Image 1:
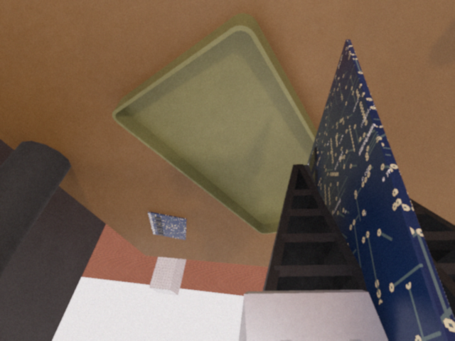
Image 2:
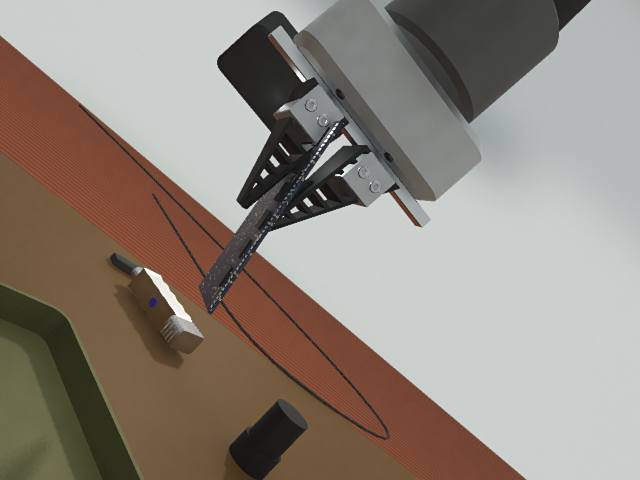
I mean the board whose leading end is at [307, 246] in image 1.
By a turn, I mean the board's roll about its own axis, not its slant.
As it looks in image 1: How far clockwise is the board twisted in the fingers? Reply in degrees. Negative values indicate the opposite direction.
15

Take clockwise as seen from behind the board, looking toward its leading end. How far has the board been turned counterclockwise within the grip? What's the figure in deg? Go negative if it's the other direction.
-15

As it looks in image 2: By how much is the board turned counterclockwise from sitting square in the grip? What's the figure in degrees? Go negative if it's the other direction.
15
